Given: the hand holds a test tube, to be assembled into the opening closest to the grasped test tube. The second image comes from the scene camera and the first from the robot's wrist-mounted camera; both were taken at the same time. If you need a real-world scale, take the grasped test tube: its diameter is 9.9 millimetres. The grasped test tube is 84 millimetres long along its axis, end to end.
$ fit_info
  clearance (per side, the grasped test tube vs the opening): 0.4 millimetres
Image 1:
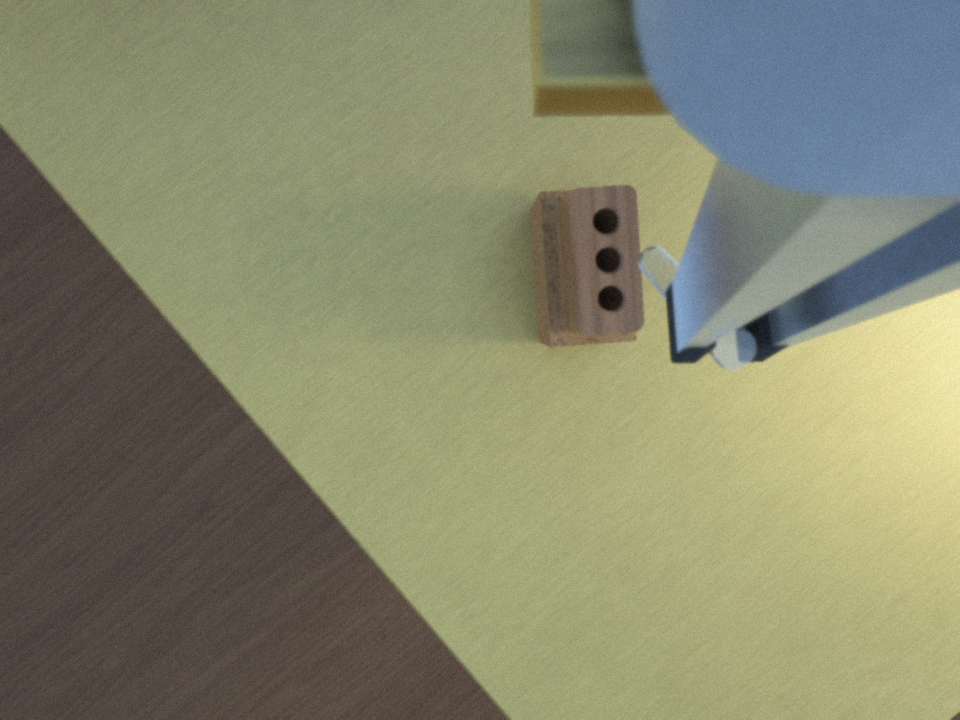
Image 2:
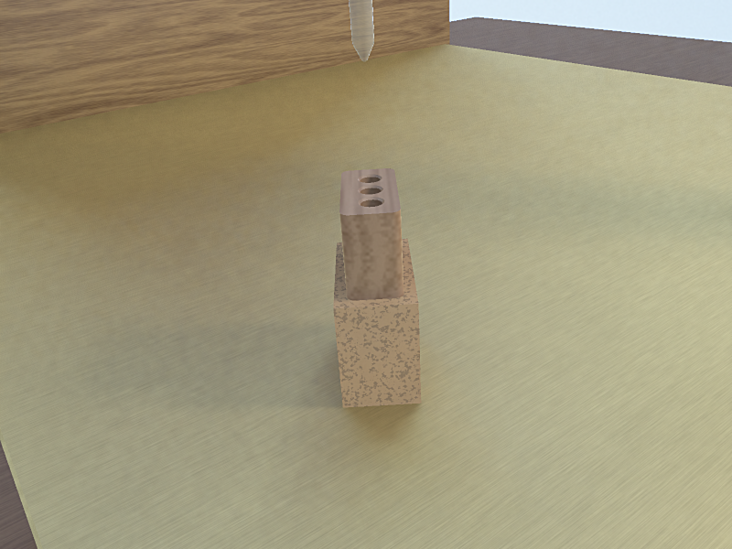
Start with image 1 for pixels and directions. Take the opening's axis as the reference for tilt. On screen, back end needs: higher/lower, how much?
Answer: Higher, 19°
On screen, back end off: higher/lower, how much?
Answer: Lower, 19°
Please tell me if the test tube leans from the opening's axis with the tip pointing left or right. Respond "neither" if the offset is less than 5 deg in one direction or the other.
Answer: neither
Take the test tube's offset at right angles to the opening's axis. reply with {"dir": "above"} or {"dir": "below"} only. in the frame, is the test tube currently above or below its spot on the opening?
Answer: {"dir": "below"}
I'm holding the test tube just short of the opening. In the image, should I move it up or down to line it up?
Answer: up
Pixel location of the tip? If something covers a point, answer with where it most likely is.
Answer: (646,253)
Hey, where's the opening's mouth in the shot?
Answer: (608,259)
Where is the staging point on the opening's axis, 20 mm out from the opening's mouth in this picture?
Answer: (618,256)
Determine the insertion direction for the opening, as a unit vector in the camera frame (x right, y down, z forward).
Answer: [-0.03, -0.06, 1.00]
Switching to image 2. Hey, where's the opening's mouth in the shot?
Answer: (370,189)
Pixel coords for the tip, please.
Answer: (364,60)
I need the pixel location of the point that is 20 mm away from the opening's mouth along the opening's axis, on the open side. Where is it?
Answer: (368,151)
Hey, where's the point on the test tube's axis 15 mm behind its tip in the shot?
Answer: (362,28)
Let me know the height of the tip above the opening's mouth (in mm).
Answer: 63
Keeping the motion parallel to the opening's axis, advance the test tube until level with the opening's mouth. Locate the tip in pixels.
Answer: (372,191)
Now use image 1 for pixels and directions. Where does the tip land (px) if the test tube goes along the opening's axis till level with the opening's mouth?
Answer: (610,265)
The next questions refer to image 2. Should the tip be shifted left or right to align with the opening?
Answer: Left
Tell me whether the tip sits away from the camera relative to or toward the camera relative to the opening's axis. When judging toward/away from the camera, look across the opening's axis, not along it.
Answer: Toward
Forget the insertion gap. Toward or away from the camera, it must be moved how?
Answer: Away from the camera
